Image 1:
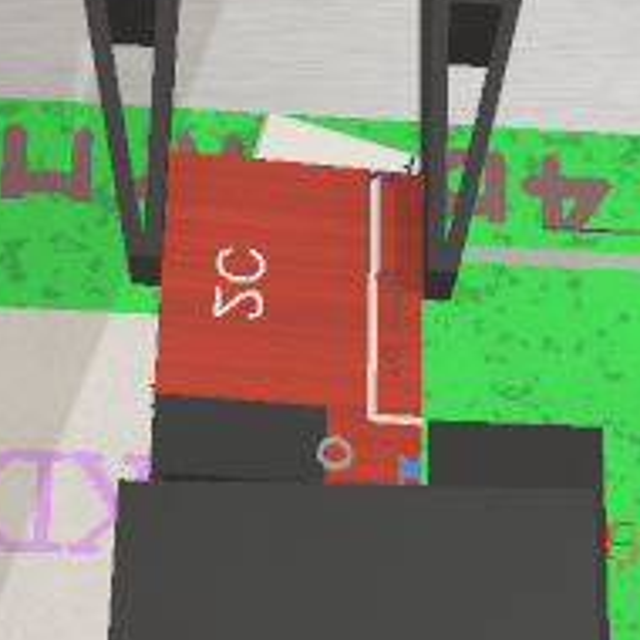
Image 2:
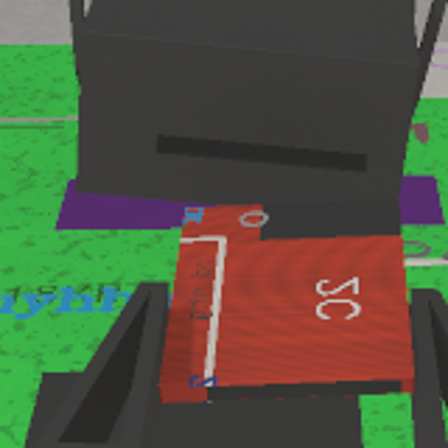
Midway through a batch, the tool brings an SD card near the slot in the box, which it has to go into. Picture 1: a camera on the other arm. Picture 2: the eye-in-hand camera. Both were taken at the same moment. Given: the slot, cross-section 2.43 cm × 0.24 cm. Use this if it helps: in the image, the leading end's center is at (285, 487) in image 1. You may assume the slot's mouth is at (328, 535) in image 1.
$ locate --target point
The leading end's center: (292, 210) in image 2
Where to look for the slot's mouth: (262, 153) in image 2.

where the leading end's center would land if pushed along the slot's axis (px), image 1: (283, 548)
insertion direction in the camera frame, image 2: [-0.02, -0.49, 0.87]
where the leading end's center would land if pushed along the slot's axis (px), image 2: (293, 184)
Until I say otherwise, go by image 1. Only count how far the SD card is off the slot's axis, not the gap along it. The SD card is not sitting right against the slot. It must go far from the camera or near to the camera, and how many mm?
Near to the camera, by 3.8 mm.
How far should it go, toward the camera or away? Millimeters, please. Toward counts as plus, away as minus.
+3.8 mm
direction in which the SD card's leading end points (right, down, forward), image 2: [-0.02, -0.49, 0.87]
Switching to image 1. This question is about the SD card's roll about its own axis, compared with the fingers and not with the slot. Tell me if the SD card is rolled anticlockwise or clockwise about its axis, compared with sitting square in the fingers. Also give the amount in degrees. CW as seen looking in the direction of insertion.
anticlockwise, 5 degrees
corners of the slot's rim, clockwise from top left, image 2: (156, 134), (369, 154), (366, 172), (155, 152)
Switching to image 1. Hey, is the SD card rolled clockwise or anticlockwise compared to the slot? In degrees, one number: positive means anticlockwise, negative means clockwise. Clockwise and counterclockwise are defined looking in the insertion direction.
9
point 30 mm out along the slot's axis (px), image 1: (336, 221)
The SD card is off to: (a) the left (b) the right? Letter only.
a
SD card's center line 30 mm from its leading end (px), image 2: (287, 377)
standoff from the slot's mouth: 5.7 mm
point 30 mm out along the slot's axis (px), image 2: (251, 307)
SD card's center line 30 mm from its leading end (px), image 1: (295, 185)
